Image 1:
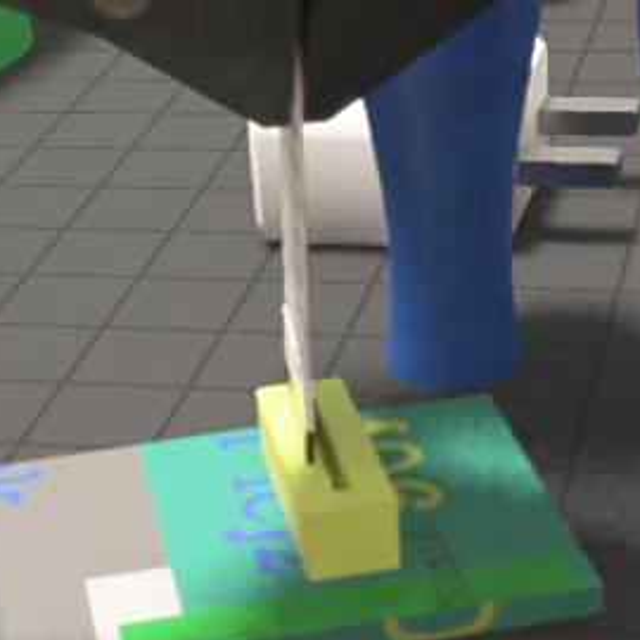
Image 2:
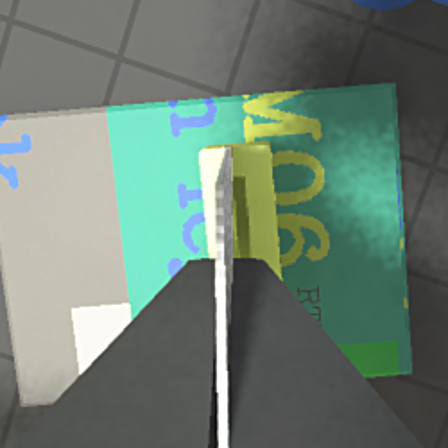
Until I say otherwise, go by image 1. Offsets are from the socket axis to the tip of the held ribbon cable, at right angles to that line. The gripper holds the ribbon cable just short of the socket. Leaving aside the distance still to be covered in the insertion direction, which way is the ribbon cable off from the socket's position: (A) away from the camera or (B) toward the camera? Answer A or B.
A
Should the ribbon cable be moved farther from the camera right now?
No
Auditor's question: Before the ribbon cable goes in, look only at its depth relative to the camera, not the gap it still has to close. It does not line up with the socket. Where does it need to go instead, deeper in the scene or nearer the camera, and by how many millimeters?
Nearer the camera, 4.7 mm
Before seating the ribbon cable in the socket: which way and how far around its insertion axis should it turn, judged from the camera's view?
counterclockwise 4.4°
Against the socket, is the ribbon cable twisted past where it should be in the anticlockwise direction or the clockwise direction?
clockwise
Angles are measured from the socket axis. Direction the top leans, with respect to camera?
Away from the camera.
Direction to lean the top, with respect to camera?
Toward the camera.
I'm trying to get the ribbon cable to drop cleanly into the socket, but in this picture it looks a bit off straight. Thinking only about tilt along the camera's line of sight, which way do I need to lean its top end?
Toward the camera
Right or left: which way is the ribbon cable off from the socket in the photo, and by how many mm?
Left, 2.5 mm
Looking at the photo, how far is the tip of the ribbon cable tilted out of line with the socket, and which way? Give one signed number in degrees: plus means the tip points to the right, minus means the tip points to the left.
-2.4°
